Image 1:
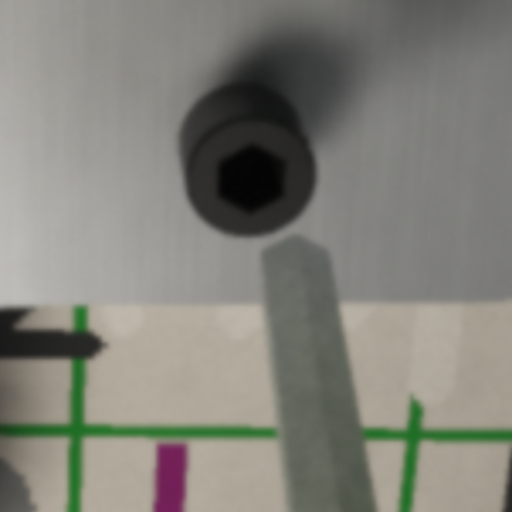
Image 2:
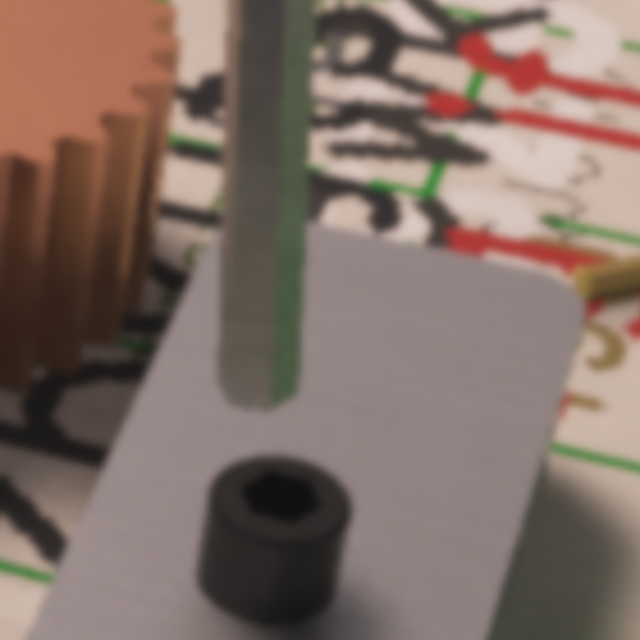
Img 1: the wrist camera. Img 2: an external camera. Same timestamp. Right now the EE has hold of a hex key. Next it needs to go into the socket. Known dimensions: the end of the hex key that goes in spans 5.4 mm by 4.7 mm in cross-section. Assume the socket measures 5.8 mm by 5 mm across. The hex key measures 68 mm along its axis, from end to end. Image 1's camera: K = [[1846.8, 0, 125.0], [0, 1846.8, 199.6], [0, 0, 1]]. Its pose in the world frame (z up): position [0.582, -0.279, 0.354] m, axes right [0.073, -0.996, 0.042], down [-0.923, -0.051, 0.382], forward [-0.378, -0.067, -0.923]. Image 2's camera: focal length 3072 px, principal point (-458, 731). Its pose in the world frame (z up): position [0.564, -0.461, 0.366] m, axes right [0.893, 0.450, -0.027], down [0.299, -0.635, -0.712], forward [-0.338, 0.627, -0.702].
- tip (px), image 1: (293, 264)
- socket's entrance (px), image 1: (251, 179)
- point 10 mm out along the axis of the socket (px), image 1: (266, 233)
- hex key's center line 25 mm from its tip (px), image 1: (328, 493)
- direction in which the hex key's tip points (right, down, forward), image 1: [0.00, -0.49, 0.87]
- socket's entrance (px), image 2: (281, 496)
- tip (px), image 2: (258, 392)
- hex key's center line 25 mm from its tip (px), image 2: (269, 48)
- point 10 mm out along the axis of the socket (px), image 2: (302, 380)
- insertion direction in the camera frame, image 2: [0.03, 0.71, 0.70]
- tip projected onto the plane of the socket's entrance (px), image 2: (238, 505)
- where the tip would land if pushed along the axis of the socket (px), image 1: (276, 209)
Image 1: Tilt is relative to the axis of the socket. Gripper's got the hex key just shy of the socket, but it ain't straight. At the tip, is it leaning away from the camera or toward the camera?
Toward
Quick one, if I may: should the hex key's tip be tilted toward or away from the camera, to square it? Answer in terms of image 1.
Away
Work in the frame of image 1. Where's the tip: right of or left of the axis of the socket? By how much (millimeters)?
right, 1.2 mm
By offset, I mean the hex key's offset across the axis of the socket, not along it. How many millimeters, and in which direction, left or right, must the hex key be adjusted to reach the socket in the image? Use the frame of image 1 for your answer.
1.2 mm, left
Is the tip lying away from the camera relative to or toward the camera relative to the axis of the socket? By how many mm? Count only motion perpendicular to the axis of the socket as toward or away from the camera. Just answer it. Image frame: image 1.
away, 2.9 mm
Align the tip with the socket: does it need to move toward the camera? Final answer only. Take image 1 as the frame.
yes
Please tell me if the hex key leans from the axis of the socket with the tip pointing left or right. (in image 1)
right
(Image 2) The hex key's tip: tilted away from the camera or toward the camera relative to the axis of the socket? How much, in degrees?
toward, 3°
